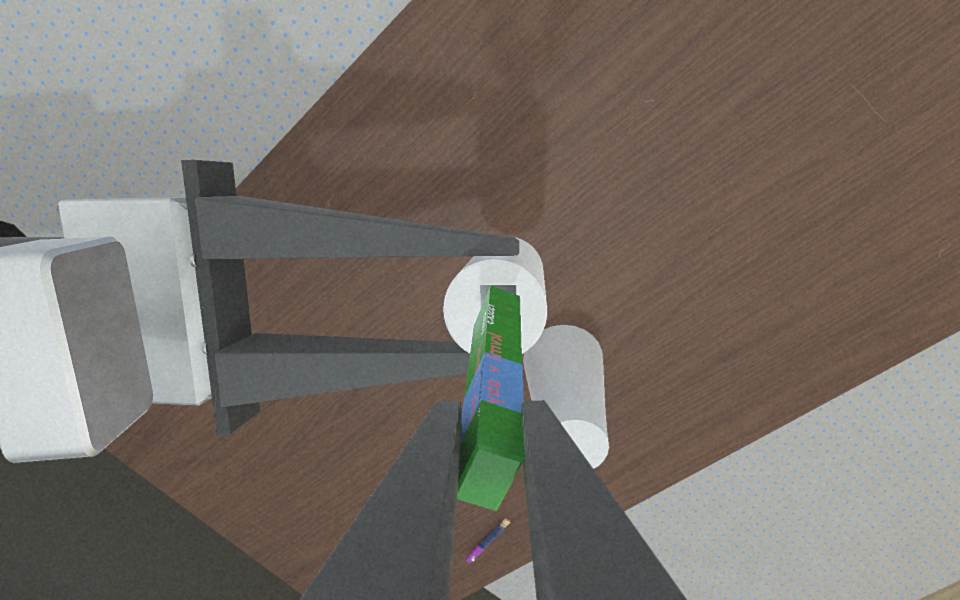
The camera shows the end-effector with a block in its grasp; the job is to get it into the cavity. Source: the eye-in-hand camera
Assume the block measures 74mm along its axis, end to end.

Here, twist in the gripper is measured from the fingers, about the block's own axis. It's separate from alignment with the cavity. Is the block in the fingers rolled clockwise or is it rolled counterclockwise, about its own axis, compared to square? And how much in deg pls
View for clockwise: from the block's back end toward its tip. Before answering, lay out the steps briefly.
Across its tip, its midline runs from [484, 305] to [509, 314]
Square in the fingers, that would run from [483, 309] to [509, 310]
So it's rolled about 21° clockwise
Final answer: clockwise, 21°
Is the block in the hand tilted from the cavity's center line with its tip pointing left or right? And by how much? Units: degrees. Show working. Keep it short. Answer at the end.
Tip at [496, 310]
50 mm back along its center line: [491, 407]
If it were straight, that would be at [481, 358]
The difference has a component of 9.1 px right
At about 4.22 px/mm, that's 9.1 / 4.22 = 2.2 mm
Its back end leans asin(2.2 / 50) = 3° that way, so its tip points left
Final answer: left, 3°
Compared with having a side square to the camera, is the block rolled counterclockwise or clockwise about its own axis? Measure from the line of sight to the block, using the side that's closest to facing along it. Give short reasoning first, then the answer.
Across its tip, its midline runs from [484, 305] to [509, 314]
Square to the camera, that would run from [483, 309] to [509, 310]
So it's rolled about 18° clockwise
Final answer: clockwise
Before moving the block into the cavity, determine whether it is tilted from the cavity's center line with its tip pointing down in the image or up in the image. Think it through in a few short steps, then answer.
Tip at [496, 310]
50 mm back along its center line: [491, 407]
If it were straight, that would be at [481, 358]
The difference has a component of 50.7 px down in the image
At about 4.01 px/mm, that's 50.7 / 4.01 = 12.6 mm
Its back end leans asin(12.6 / 50) = 15° that way, so its tip points up in the image
Final answer: up
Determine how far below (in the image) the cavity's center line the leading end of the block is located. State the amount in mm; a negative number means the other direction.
-2.8
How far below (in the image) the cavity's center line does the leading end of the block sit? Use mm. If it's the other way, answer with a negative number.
-2.8
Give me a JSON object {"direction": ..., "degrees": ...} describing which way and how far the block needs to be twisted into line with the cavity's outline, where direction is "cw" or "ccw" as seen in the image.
{"direction": "ccw", "degrees": 22}
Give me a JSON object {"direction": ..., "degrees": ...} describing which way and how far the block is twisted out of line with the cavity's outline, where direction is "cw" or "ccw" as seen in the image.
{"direction": "cw", "degrees": 22}
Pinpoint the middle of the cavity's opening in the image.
[498, 310]
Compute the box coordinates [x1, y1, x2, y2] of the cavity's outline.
[480, 284, 516, 336]
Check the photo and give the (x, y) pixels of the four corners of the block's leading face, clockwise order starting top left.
[491, 287], [517, 296], [501, 332], [476, 323]
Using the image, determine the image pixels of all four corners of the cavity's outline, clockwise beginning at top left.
[480, 284], [516, 284], [516, 336], [481, 335]
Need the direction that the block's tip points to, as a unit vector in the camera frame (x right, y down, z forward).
[0.05, -0.45, 0.89]
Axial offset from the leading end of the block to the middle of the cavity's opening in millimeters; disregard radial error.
Unclear when looking along the axis: roughly 6 to 26 mm. A side view would settle it.
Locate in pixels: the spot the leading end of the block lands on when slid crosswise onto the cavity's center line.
[496, 318]
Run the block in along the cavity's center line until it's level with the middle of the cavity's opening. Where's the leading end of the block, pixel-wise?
[498, 302]
